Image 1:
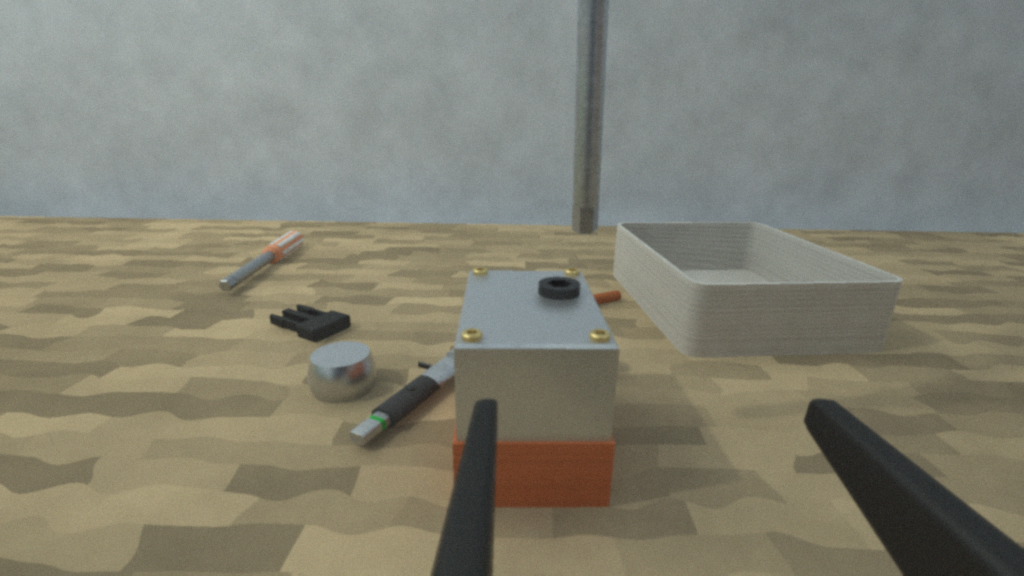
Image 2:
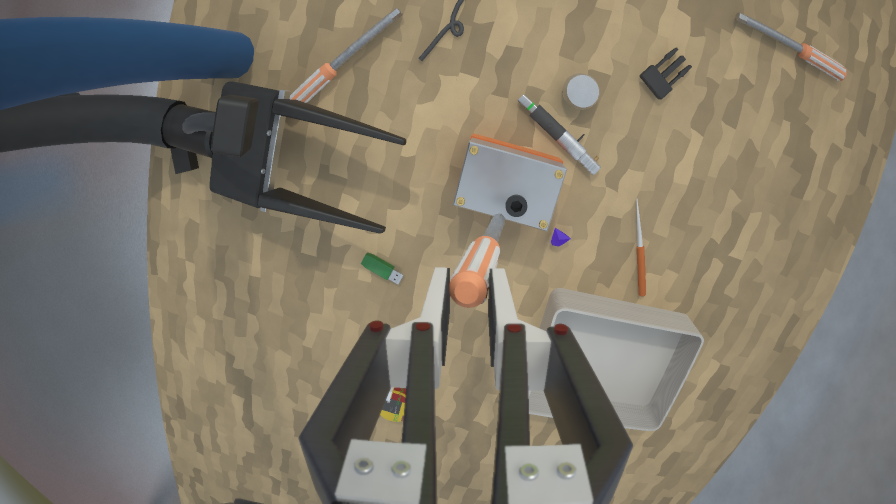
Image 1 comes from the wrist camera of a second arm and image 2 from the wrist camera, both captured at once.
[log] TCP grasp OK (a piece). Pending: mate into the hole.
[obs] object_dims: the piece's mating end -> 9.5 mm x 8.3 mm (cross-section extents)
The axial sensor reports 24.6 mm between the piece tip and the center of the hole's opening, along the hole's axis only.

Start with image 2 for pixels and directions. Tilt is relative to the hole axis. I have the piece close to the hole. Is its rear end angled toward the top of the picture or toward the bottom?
Top
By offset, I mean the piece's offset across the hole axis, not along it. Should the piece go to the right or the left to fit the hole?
It should go to the right.
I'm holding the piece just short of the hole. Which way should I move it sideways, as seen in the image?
Right.
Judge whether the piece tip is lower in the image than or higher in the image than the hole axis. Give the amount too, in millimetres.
lower, 3.9 mm
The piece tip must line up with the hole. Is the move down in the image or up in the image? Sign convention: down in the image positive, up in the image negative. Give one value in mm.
-3.9
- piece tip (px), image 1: [584, 230]
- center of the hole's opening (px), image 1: [559, 283]
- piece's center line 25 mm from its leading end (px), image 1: [587, 162]
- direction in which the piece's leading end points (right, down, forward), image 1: [0.03, 0.91, 0.42]
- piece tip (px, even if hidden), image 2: [499, 219]
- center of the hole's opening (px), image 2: [516, 206]
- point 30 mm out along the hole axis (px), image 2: [517, 216]
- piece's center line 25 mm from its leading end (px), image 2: [495, 226]
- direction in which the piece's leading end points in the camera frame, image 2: [0.20, -0.27, 0.94]
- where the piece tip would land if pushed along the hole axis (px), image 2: [499, 210]
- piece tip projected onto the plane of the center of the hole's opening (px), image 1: [580, 293]
